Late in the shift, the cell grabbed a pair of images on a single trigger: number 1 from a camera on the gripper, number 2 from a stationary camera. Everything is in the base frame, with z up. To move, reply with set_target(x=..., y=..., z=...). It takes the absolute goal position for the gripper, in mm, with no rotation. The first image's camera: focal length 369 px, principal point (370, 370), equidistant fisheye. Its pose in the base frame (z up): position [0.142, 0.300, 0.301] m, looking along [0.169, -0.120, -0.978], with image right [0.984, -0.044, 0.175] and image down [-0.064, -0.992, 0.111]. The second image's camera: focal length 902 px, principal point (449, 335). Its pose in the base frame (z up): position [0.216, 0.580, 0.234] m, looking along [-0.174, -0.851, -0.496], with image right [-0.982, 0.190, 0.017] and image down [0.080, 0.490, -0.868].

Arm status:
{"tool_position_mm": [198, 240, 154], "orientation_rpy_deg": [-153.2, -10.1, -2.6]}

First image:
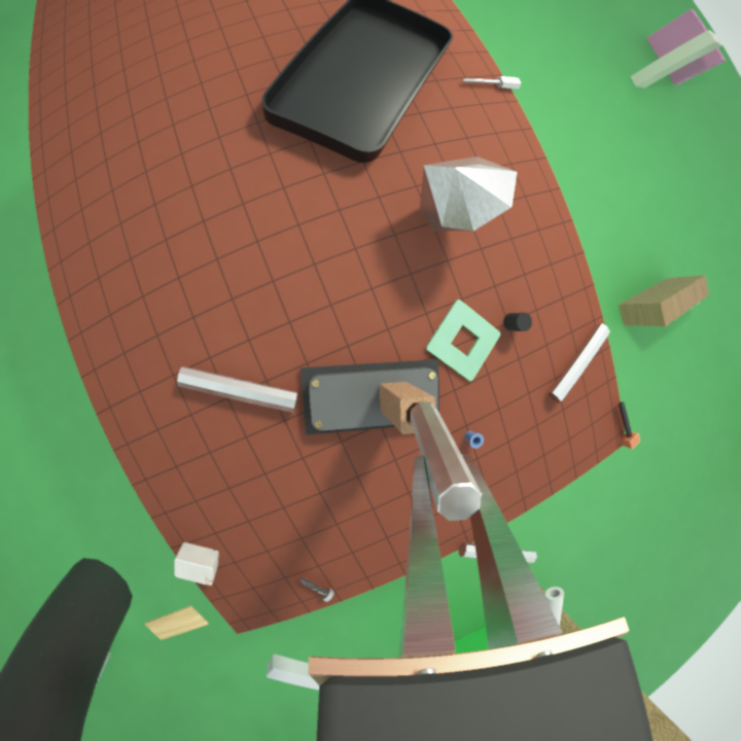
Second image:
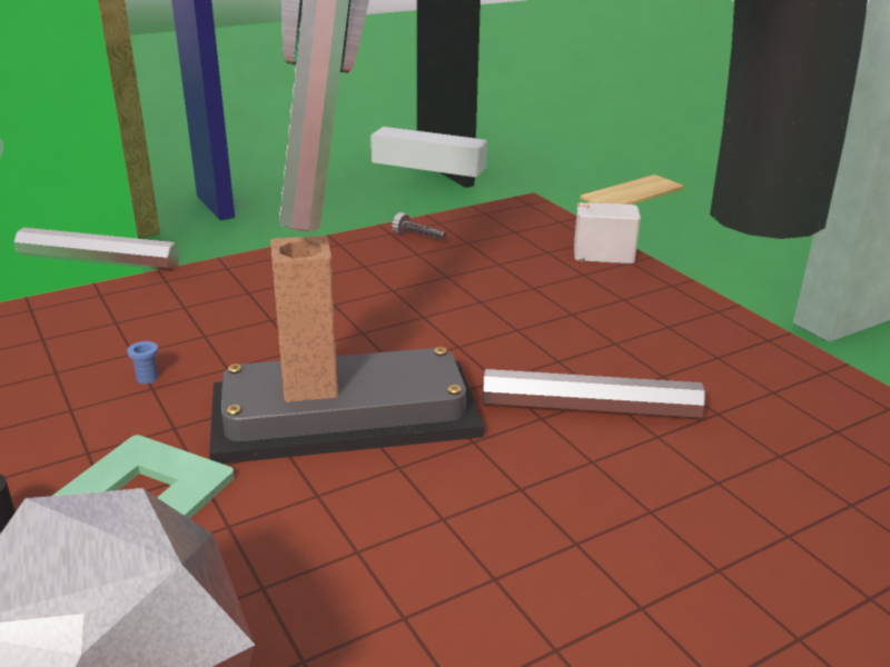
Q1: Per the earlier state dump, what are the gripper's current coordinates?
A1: [198, 240, 154]

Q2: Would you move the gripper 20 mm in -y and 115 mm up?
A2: set_target(x=198, y=220, z=269)
